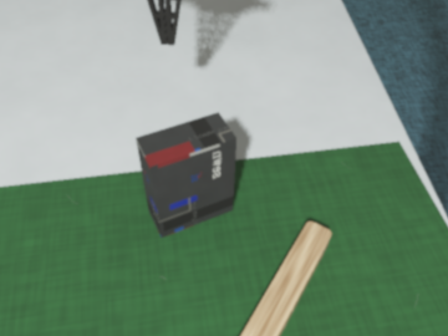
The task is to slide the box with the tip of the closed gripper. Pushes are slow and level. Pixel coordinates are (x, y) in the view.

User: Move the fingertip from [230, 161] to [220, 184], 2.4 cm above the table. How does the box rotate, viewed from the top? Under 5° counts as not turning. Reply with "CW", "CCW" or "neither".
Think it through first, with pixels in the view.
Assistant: In the view, it goes mostly down.
The center of mass is at [188, 177]. Projected to the push's height, it's at [189, 193].
The push's line passes right of the center of mass.
Pushing down, right of the center of mass, turns it clockwise.
Answer: CW
